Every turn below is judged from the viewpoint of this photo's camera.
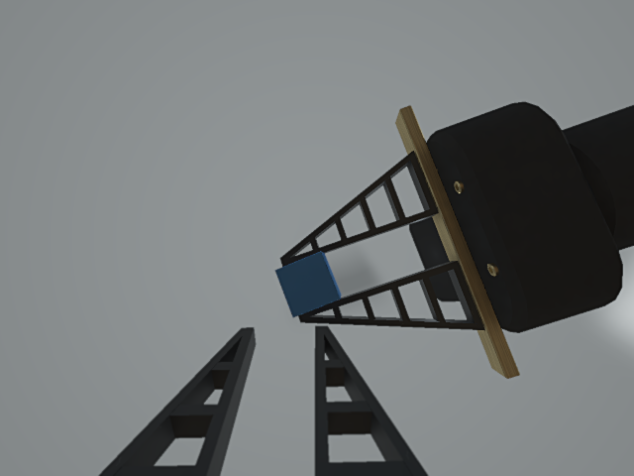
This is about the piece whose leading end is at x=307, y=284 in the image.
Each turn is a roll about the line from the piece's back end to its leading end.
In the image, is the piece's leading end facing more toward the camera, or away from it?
Toward
